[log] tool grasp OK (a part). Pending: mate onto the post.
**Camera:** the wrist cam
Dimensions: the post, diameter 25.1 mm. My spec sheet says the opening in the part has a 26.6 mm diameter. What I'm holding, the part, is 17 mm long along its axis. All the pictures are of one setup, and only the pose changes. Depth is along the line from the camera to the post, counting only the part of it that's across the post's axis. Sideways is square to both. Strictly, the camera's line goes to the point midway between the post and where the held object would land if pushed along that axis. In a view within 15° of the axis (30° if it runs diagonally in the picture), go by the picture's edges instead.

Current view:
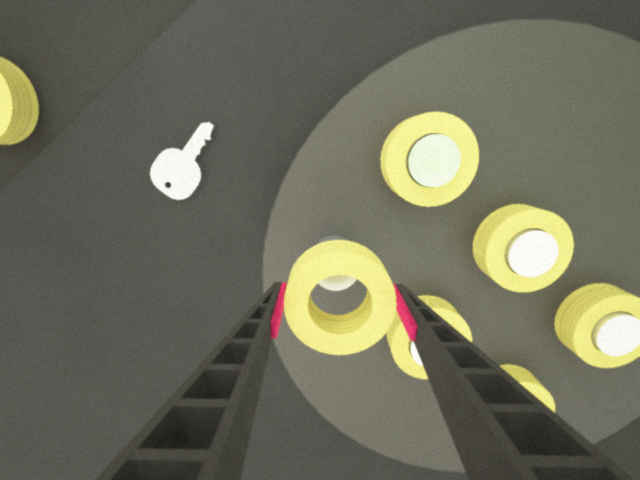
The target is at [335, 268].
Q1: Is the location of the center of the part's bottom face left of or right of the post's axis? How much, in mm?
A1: 0.0 mm
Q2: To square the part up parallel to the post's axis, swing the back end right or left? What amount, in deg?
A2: 0.0 degrees
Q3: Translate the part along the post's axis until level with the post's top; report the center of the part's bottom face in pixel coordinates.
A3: [335, 268]

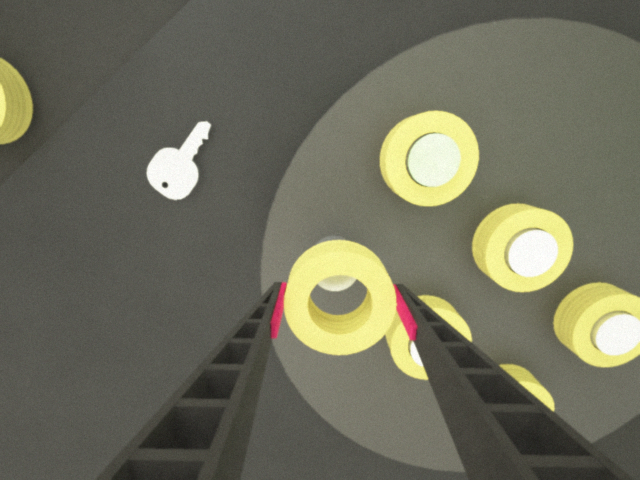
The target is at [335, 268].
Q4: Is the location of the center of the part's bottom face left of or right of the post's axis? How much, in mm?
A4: 0.1 mm right
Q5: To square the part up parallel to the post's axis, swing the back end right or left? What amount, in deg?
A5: 0.5 degrees right
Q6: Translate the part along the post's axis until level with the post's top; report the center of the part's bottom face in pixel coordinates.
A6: [335, 269]

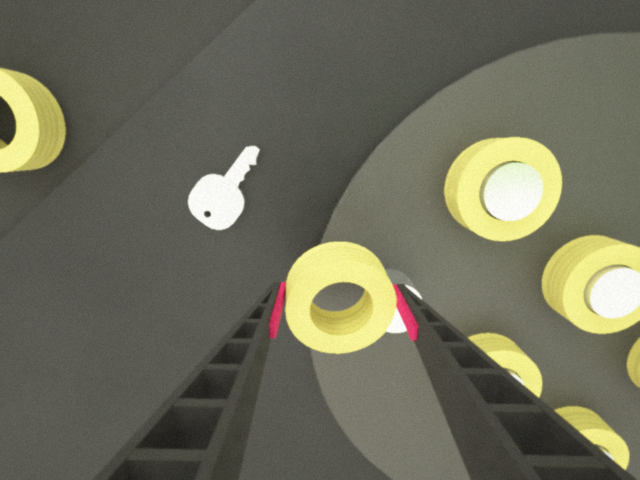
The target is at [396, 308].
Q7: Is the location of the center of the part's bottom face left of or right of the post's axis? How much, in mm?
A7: 24.0 mm left
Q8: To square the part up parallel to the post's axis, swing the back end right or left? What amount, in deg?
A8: 2.1 degrees left
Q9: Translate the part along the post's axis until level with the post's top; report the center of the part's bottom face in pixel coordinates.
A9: [336, 283]

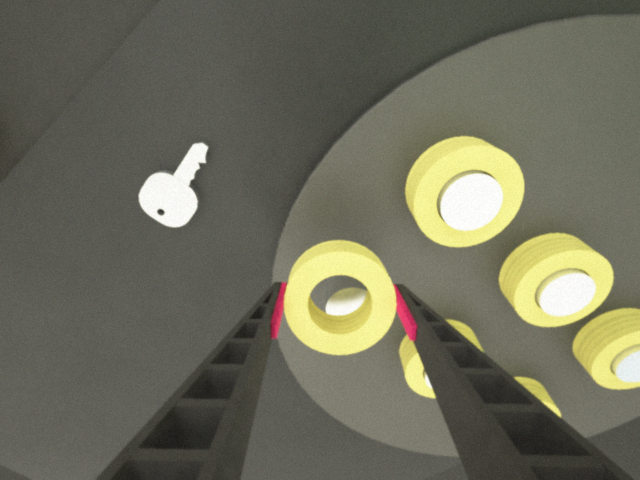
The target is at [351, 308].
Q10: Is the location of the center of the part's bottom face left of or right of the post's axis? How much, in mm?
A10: 5.4 mm left
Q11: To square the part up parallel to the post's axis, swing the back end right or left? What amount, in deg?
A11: 1.3 degrees left
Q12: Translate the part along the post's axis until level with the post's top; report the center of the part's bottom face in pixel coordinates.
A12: [337, 281]

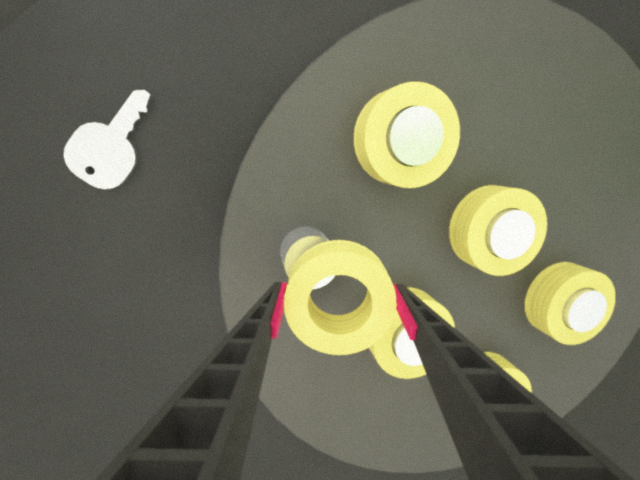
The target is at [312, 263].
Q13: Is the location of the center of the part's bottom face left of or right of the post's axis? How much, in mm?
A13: 11.0 mm right
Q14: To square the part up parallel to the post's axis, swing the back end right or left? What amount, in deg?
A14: 11.8 degrees right
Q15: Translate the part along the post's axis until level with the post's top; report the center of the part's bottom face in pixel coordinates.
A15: [335, 284]

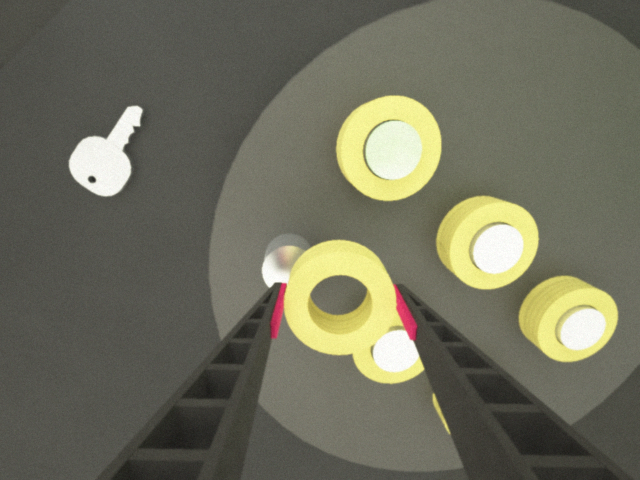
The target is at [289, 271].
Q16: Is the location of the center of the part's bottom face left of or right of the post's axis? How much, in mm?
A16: 21.2 mm right
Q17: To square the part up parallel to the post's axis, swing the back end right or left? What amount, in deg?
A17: 4.7 degrees right
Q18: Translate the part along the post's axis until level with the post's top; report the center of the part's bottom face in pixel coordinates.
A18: [335, 278]

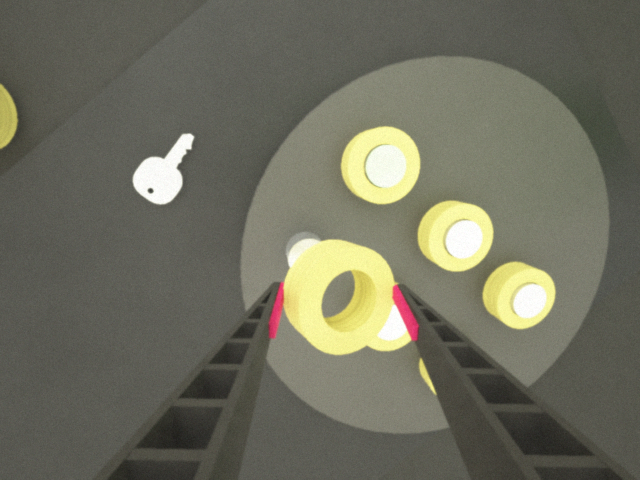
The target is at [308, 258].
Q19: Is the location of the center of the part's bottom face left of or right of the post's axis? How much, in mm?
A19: 2.8 mm right
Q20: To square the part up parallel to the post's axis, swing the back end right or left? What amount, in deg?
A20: 16.9 degrees left
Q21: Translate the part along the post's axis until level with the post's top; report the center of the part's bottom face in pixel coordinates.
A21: [311, 254]

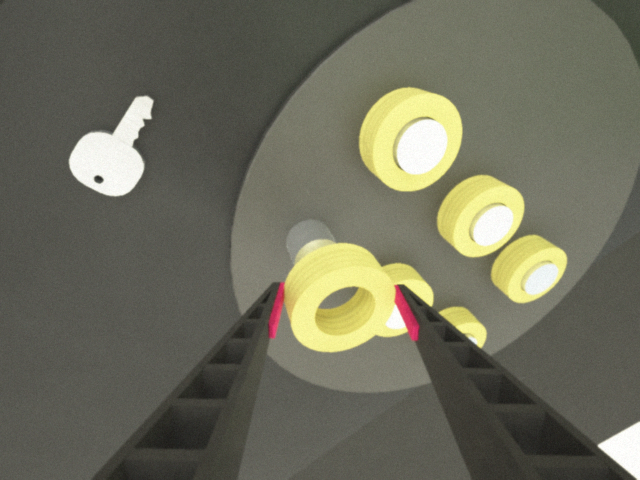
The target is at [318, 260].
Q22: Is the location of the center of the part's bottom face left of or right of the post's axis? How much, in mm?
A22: 0.5 mm right
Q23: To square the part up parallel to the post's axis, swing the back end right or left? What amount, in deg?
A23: 0.0 degrees
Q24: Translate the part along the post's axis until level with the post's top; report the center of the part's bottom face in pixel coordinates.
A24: [319, 259]
